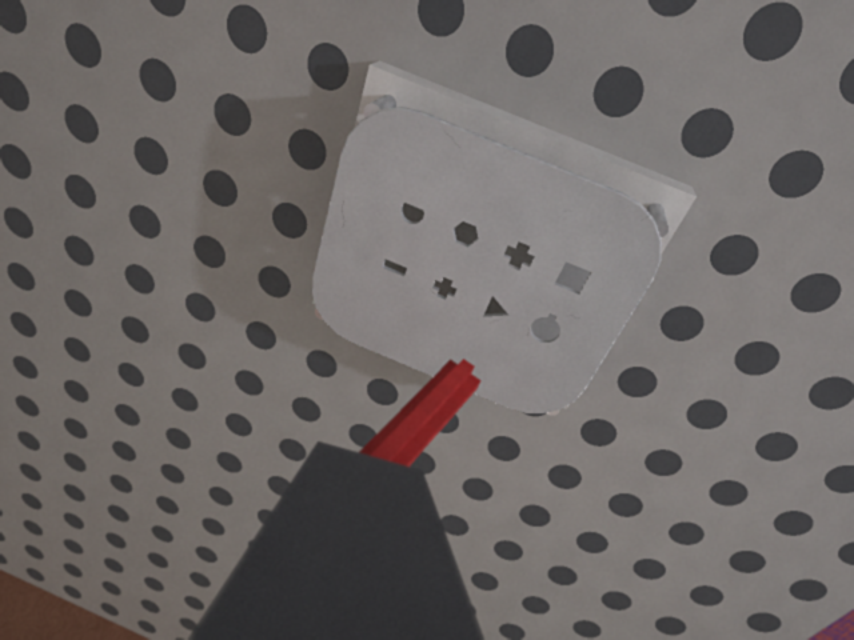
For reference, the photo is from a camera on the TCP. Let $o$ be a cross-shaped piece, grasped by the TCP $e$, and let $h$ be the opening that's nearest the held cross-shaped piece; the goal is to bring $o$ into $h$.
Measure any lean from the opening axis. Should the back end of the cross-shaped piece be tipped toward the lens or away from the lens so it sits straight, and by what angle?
Toward the lens, 11.1°
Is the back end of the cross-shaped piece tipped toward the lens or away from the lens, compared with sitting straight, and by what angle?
Away from the lens, 11.1°
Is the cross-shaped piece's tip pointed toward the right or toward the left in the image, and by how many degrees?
Toward the right, 18.5°
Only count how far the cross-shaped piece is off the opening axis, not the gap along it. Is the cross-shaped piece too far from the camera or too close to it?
Too close to the camera, by 3 mm.
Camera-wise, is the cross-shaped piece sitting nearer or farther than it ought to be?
nearer
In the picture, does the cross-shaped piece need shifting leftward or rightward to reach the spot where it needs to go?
It needs shifting rightward.
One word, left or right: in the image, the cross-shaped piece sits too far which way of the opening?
left
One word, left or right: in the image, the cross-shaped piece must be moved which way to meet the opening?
right
